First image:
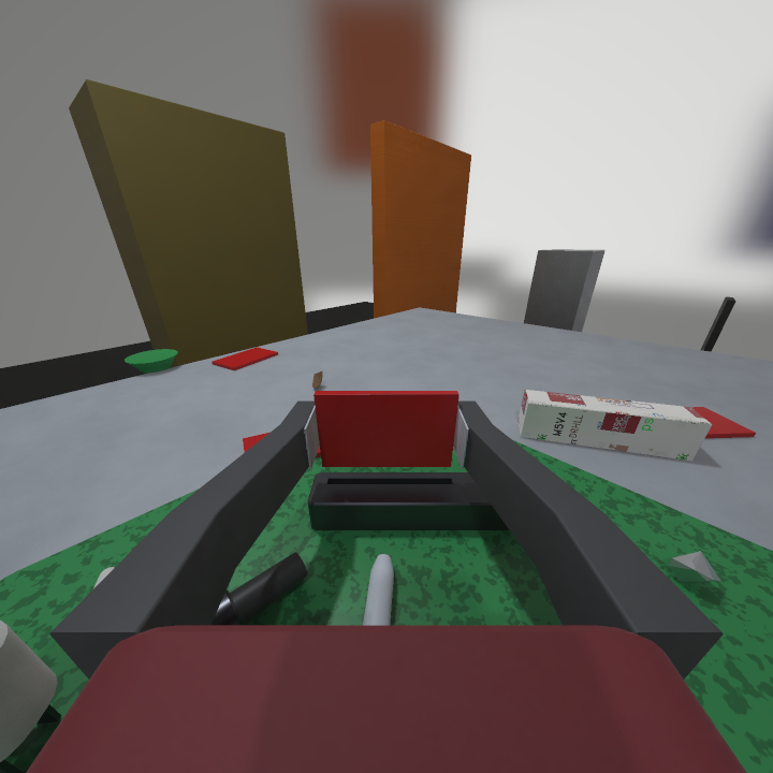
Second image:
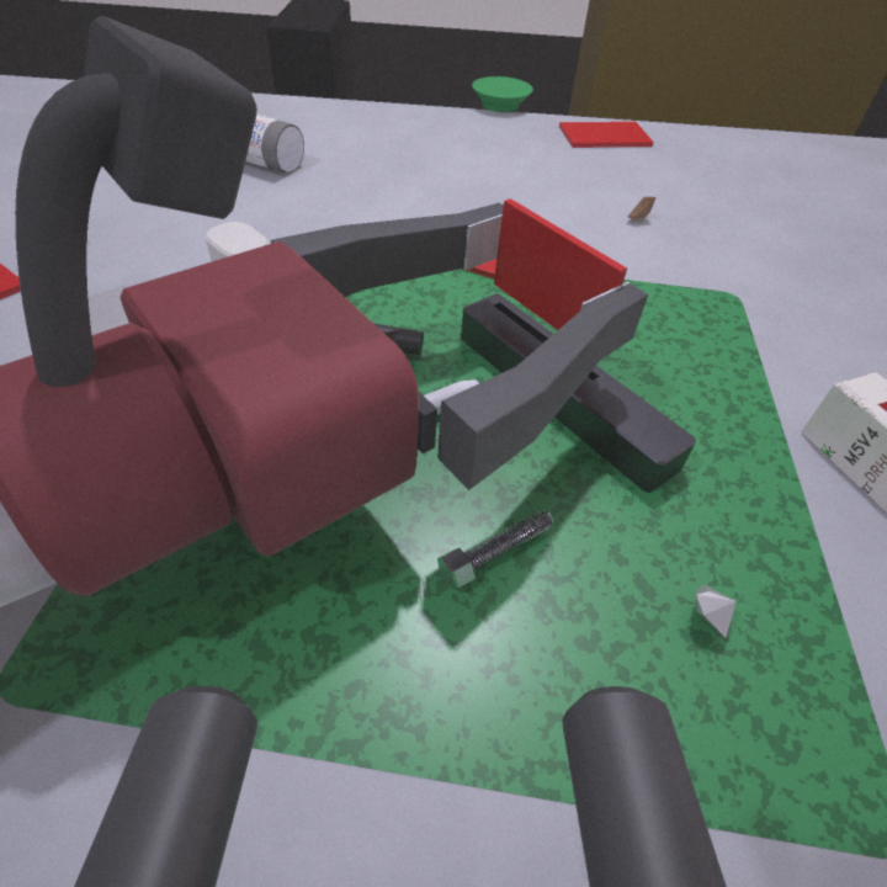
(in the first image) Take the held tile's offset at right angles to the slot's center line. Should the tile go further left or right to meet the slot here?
right

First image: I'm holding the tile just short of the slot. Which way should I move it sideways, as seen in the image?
Right.
